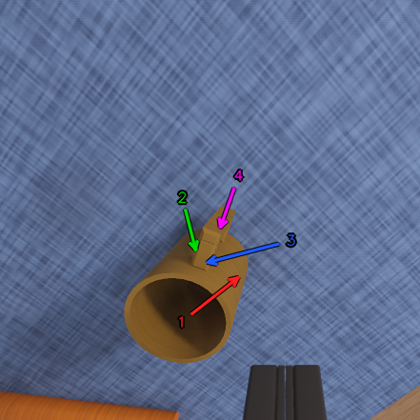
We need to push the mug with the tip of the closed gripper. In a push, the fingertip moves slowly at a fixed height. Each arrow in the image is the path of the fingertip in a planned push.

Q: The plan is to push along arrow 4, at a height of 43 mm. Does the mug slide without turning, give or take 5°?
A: Yes.
